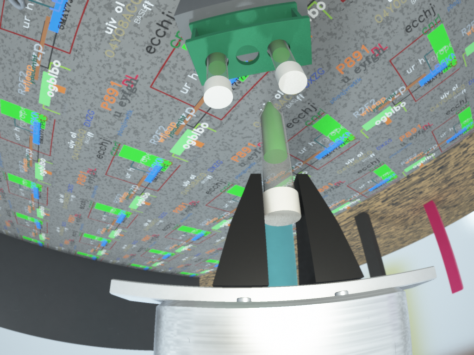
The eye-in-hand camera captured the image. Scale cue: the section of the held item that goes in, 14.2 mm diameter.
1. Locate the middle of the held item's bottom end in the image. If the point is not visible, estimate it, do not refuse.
(268, 102)
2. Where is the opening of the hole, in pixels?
(247, 55)
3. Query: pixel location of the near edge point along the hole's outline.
(245, 45)
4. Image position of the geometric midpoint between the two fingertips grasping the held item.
(277, 179)
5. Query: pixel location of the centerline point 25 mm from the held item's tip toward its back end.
(272, 132)
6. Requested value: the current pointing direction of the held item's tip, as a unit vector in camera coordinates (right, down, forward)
[0.00, -0.84, 0.55]
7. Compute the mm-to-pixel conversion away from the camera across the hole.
1.2
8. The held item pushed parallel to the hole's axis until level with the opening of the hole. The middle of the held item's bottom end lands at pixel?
(259, 67)
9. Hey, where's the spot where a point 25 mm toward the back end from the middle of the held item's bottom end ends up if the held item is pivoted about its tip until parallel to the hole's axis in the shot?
(276, 131)
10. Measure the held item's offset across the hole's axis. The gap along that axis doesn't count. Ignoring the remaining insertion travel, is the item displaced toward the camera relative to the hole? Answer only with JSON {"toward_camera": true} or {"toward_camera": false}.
{"toward_camera": false}
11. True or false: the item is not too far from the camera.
False
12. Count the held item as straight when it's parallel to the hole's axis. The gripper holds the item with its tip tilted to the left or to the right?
The tip is tilted to the right.
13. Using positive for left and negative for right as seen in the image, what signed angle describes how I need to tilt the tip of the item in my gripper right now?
4°
